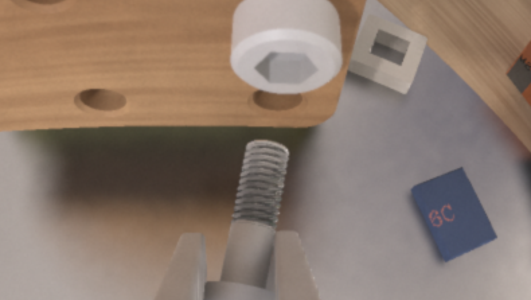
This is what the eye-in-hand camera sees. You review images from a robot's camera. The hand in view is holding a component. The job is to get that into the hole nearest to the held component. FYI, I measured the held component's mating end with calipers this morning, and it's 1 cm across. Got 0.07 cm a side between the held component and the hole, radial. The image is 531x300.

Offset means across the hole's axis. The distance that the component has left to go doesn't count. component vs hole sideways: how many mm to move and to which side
2.0 mm, right

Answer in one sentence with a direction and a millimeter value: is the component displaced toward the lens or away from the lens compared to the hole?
It is displaced 4.1 mm away from the lens.

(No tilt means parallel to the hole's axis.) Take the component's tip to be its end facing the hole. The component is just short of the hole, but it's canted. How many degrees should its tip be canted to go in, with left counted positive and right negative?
+8°
